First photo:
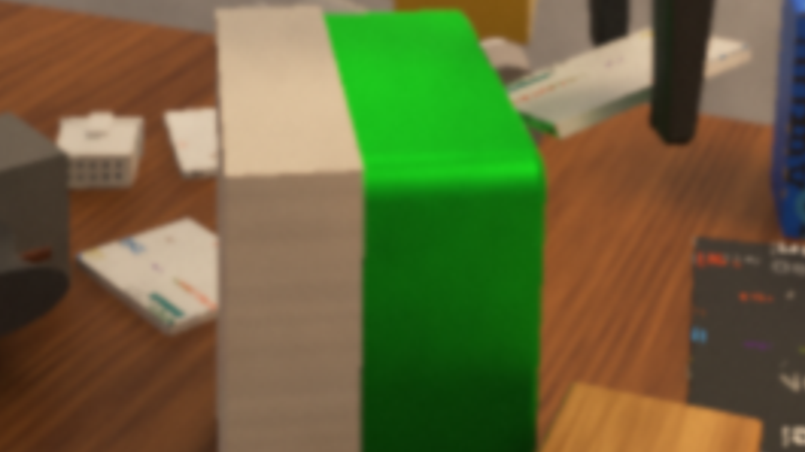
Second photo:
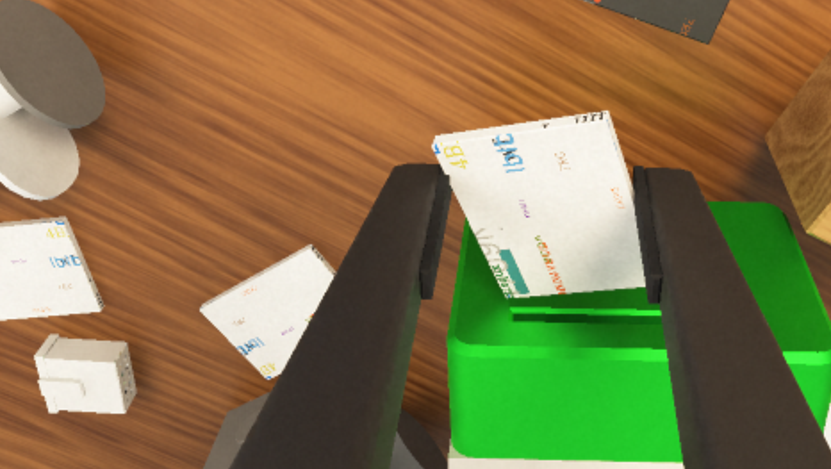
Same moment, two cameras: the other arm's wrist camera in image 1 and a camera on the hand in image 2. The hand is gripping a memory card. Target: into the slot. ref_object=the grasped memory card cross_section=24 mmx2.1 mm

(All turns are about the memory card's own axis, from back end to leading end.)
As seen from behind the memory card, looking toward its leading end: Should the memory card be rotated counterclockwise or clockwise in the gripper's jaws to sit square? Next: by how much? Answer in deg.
Counterclockwise, 8 deg

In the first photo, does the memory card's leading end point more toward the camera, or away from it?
Toward

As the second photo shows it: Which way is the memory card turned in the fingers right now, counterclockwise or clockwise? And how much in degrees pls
Clockwise, 8 deg

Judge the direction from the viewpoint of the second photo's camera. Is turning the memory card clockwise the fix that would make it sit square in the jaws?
No

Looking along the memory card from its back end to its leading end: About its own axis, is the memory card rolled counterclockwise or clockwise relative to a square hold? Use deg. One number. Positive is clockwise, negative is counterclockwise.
8
